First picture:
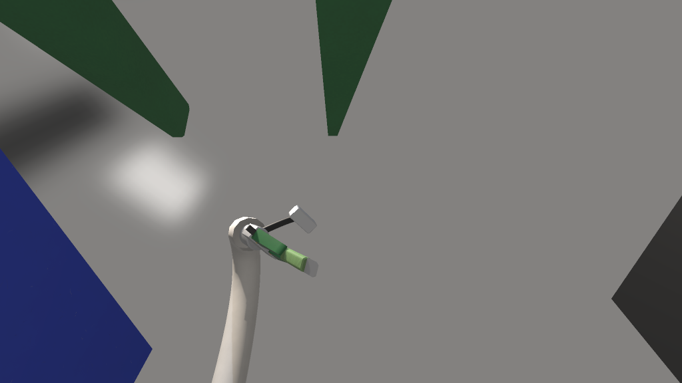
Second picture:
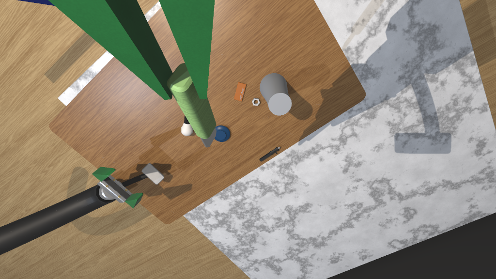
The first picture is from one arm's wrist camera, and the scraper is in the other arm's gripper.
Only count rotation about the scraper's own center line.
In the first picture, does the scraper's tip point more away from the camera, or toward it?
Toward
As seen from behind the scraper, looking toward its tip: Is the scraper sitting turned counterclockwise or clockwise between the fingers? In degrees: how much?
Clockwise, 26.6°
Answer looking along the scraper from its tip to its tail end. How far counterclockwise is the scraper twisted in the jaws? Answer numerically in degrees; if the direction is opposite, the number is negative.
+26.6
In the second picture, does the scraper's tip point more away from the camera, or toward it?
Away
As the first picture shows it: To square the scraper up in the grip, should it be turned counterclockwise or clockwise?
Clockwise
